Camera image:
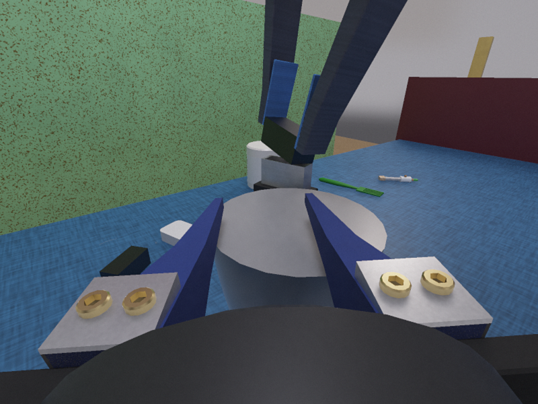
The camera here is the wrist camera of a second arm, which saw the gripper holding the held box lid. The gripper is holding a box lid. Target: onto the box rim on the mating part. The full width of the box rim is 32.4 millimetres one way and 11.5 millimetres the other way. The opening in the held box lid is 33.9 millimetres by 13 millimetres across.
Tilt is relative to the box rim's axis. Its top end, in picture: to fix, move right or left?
left
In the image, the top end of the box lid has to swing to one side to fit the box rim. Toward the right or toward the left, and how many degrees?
Toward the left, 10°
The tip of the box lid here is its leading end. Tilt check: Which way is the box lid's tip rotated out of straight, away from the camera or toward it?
The tip is rotated 6° away from the camera.
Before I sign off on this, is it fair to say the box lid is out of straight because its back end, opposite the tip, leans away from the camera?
No
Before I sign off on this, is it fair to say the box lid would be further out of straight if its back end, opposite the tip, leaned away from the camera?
No
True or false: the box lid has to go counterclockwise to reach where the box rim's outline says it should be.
True.
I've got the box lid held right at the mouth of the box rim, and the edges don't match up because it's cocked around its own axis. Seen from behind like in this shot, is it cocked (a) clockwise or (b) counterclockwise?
a
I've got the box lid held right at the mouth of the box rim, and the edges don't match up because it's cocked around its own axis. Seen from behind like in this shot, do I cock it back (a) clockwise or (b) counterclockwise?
b
